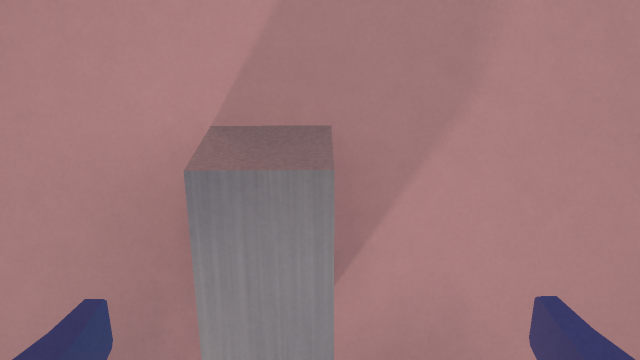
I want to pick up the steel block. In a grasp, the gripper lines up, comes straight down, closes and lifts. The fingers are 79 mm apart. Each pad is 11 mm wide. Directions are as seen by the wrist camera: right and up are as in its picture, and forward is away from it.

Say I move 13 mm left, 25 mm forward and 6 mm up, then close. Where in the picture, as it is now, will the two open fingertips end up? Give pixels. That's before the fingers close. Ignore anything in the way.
(90, 268) and (434, 266)

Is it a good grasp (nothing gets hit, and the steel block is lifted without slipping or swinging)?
Yes.
